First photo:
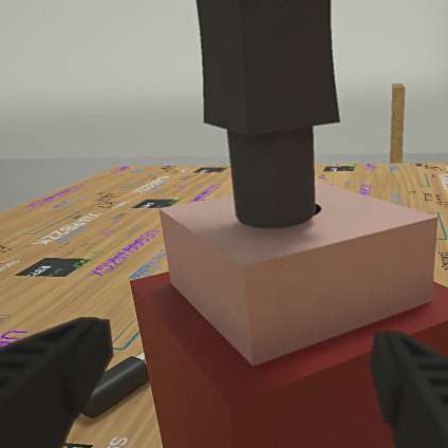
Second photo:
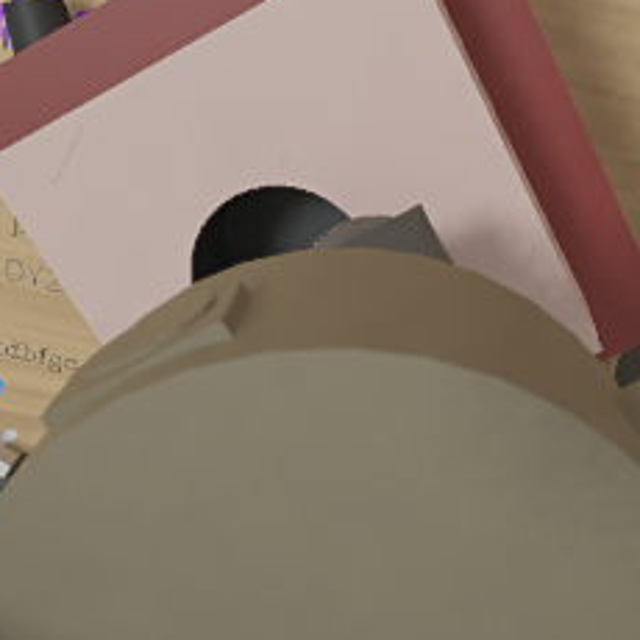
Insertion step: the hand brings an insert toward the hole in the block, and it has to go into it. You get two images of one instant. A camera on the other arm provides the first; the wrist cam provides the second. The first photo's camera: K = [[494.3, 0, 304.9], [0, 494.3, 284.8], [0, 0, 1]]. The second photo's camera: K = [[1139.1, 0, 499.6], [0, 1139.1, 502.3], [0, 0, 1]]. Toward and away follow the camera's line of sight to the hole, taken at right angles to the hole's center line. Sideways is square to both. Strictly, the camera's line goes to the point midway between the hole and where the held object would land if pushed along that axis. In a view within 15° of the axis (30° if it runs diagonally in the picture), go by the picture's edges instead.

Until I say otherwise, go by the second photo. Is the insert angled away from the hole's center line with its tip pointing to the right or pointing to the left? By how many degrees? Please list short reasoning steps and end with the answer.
Tip at (379, 295)
50 mm back along its center line: (367, 451)
If it were straight, that would be at (342, 450)
The difference has a component of 23.3 px to the right
At about 11.4 px/mm, that's 23.3 / 11.4 = 2.0 mm
Its tail end leans asin(2.0 / 50) = 2° that way, so its tip points to the left
Answer: left, 2°
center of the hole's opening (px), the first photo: (280, 210)
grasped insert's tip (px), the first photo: (275, 215)
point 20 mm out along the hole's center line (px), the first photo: (275, 137)
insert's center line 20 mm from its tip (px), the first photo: (270, 136)
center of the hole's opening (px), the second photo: (283, 279)
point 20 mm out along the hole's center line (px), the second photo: (259, 325)
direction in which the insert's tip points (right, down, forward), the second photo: [-0.07, -0.44, 0.90]
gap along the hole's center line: 2.1 mm
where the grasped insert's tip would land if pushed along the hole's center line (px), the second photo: (380, 291)
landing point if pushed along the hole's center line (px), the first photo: (276, 222)

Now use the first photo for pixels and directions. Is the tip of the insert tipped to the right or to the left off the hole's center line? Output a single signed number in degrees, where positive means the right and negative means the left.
0
